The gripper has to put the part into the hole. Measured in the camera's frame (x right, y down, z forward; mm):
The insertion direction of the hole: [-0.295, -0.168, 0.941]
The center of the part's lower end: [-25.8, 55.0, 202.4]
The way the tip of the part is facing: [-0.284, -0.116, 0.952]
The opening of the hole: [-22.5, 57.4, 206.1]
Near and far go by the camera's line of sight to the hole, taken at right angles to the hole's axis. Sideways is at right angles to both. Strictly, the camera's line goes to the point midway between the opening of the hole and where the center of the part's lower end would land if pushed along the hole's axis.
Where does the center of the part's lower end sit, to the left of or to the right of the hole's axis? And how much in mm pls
left, 2.8 mm
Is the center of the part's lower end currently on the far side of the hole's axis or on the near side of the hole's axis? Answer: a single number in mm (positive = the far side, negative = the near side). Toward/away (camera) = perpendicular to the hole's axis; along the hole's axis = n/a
-4.2
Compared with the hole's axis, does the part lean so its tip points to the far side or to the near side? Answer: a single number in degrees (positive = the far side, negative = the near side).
3.1
